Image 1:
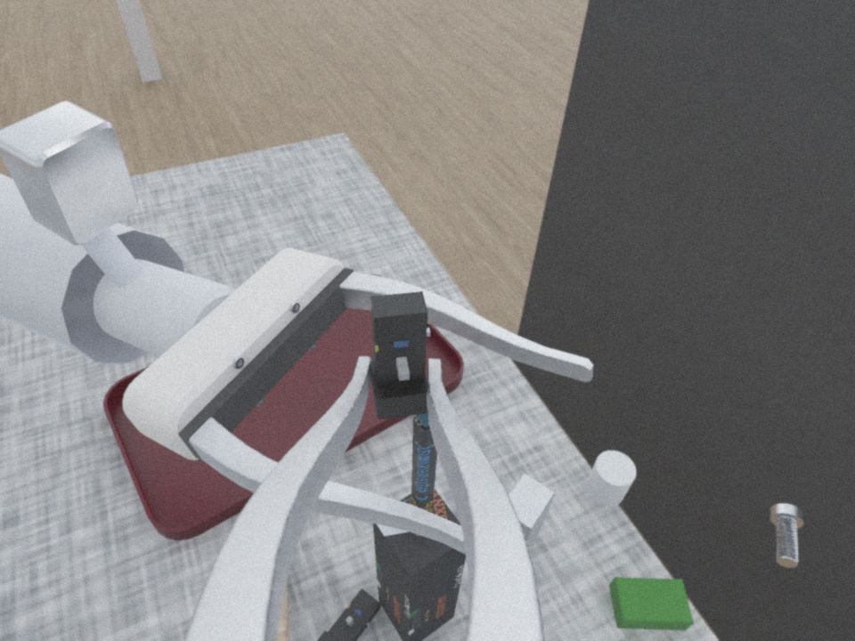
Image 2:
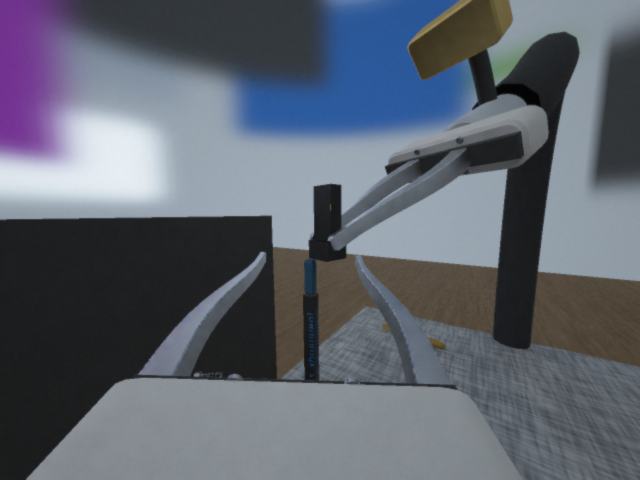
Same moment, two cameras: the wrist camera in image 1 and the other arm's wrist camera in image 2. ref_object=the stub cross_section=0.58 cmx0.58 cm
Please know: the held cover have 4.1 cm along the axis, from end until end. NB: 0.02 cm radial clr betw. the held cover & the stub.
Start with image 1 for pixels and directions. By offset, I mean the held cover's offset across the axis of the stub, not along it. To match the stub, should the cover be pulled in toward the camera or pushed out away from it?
Pushed out

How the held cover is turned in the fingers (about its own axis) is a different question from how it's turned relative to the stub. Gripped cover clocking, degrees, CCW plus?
+11.1°

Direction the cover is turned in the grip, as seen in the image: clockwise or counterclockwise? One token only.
counterclockwise

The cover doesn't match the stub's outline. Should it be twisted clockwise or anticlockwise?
anticlockwise

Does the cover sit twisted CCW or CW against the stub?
It sits twisted 24.4° CW.

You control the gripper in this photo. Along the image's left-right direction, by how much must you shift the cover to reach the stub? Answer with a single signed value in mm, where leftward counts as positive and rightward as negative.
-9.5 mm
